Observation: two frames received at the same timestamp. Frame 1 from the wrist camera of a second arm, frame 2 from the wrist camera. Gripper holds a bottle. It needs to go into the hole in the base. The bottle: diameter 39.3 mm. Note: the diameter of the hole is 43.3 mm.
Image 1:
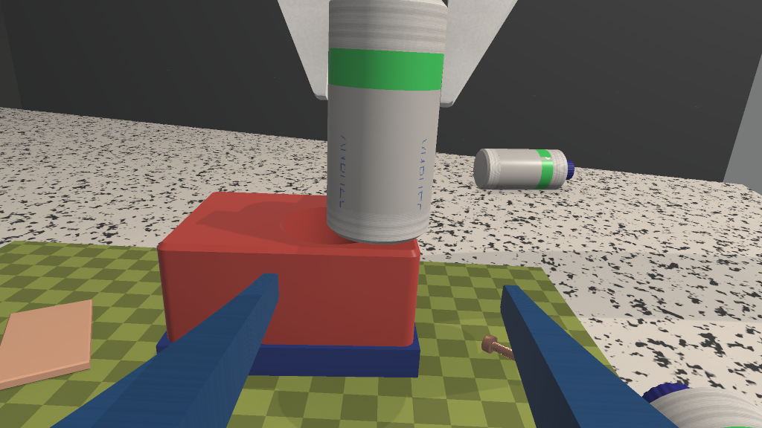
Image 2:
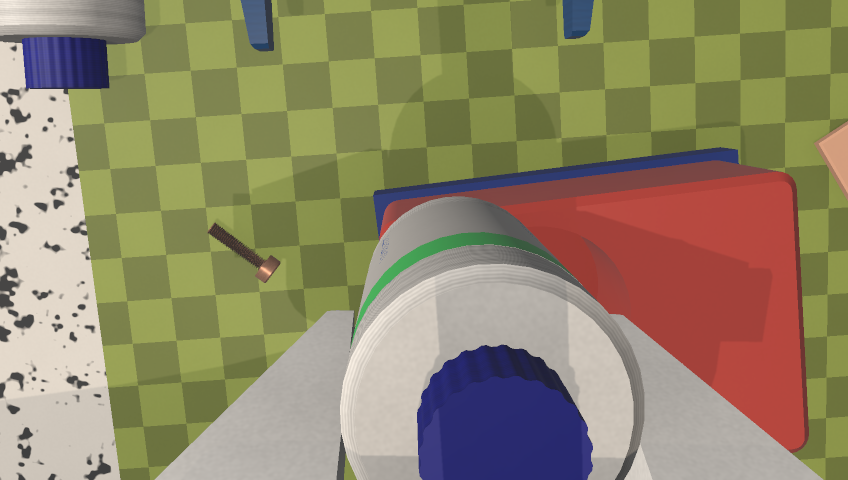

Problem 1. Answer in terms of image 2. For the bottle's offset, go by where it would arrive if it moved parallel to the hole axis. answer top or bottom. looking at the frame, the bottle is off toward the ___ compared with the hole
top
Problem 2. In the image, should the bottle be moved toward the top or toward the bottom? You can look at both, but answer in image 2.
Bottom
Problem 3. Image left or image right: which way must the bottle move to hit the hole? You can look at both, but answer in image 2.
Image right
